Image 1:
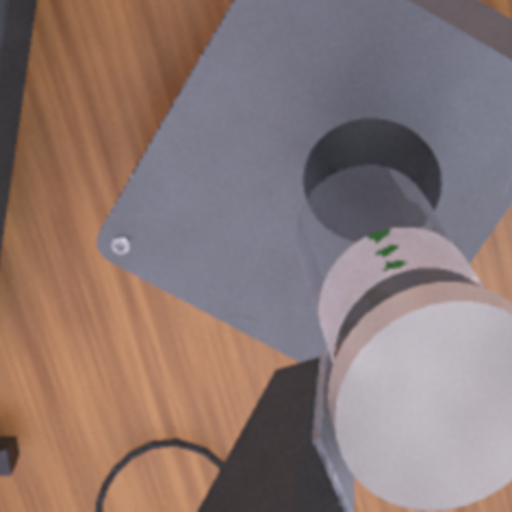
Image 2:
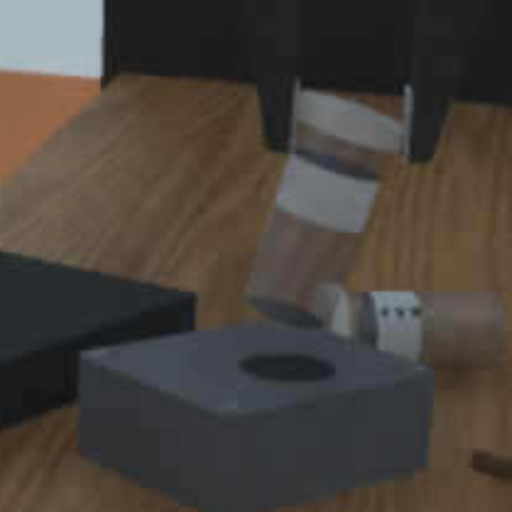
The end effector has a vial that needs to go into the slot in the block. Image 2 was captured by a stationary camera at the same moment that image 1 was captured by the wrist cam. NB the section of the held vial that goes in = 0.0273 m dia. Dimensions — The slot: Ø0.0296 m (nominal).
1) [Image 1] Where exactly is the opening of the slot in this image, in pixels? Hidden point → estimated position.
(372, 182)

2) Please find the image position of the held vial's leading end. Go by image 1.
(363, 228)

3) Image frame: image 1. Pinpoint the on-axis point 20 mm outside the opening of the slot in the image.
(368, 228)

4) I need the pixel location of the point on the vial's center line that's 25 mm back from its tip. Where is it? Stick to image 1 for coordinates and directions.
(390, 285)

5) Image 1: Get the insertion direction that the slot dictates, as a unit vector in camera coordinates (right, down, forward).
[0.04, -0.29, 0.96]

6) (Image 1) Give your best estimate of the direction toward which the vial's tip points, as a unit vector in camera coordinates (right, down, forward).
[-0.20, -0.20, 0.96]

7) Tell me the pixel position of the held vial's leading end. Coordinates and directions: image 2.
(286, 312)

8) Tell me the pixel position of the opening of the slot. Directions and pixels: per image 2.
(287, 367)

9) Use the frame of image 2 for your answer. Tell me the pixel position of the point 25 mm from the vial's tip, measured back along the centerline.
(312, 234)

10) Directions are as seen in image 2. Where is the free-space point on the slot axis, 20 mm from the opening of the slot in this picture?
(291, 303)

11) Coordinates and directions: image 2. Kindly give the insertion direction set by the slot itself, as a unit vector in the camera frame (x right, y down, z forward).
[-0.08, 0.94, 0.32]

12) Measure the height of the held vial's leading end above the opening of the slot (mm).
17

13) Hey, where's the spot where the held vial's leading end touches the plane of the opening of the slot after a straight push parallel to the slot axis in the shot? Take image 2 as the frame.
(283, 368)

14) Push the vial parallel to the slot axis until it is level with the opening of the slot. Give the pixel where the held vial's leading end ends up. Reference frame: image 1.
(367, 188)

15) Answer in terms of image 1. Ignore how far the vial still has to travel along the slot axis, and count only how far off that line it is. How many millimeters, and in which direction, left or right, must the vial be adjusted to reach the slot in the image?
1 mm, right

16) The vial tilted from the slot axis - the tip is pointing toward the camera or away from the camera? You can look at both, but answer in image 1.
Away

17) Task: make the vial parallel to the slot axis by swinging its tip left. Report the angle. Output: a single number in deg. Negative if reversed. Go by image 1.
-13

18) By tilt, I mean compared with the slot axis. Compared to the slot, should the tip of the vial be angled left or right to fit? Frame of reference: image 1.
Right.

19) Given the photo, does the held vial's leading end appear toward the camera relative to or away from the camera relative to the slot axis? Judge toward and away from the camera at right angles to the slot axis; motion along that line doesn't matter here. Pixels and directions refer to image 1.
Away

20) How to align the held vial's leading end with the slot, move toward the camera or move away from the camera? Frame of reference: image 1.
Toward
